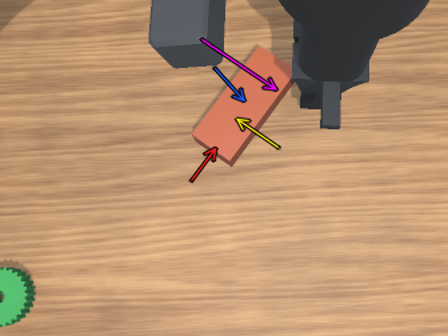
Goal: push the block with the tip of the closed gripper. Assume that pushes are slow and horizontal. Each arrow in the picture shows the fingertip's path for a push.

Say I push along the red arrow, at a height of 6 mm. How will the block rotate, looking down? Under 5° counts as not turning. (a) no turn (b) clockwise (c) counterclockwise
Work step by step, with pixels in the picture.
The push goes from (191, 180) to (215, 148).
In the picture, it goes mostly up.
The center of mass is at (245, 106).
The push's line passes through the center of mass.
Pushing up, through the center of mass, slides it with almost no turn.
Answer: a
